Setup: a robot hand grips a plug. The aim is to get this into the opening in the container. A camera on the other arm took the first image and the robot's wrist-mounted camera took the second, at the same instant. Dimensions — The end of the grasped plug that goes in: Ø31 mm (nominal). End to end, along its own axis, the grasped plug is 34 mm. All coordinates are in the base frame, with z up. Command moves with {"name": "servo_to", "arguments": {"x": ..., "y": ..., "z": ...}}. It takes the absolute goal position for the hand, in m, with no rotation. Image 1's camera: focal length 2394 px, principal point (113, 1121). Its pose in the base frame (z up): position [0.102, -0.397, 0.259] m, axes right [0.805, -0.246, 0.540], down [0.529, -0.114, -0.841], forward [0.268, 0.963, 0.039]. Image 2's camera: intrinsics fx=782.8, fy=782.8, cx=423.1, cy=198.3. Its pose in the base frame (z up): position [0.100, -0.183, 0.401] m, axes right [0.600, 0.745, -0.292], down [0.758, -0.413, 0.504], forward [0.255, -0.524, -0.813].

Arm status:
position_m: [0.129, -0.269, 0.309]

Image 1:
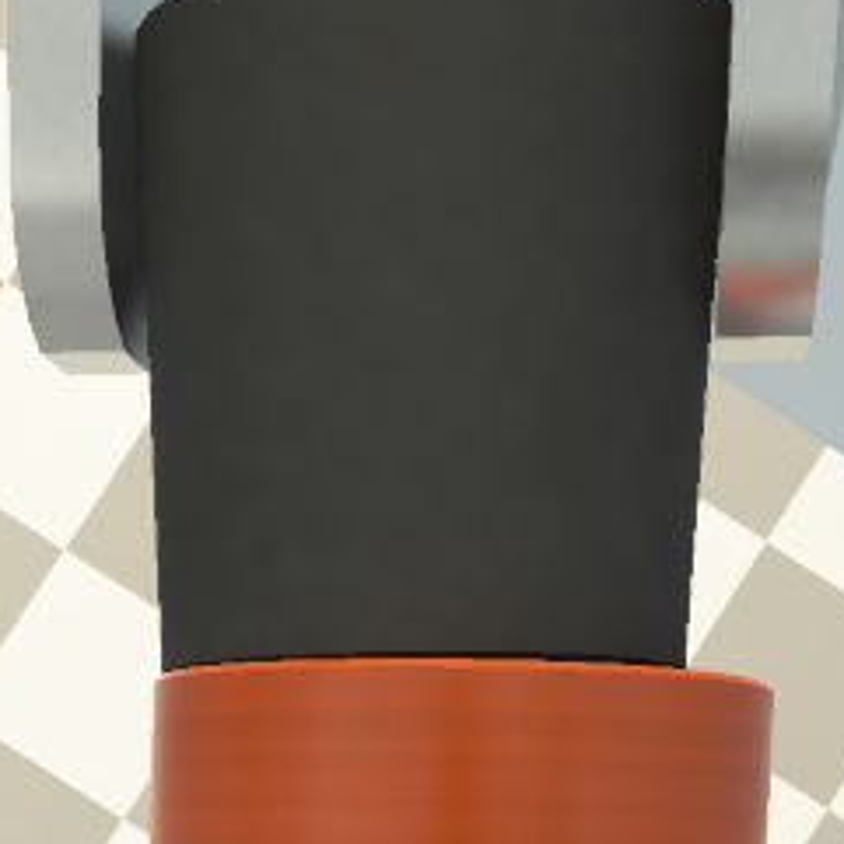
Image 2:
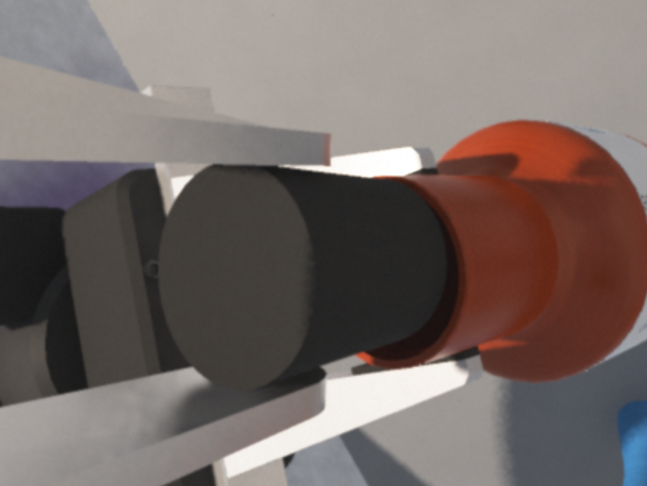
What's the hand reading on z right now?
0.309 m
